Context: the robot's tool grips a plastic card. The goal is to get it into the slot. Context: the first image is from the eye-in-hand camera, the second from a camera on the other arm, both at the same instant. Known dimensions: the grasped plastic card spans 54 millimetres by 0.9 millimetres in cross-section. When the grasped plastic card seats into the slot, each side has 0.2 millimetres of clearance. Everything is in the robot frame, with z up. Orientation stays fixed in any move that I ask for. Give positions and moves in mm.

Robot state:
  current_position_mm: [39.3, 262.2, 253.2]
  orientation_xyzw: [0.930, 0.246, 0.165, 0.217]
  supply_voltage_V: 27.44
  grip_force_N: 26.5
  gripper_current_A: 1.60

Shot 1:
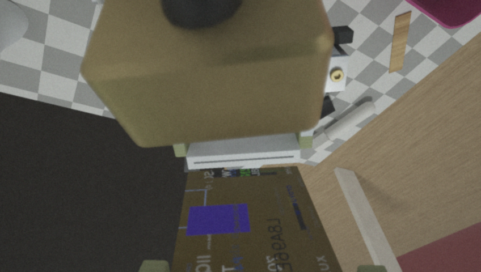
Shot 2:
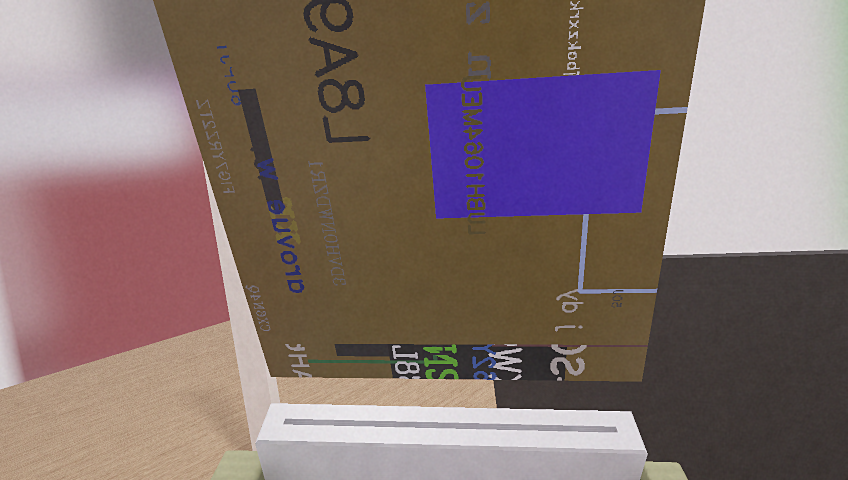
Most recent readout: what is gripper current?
1.60 A
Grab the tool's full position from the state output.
[39.3, 262.2, 253.2]
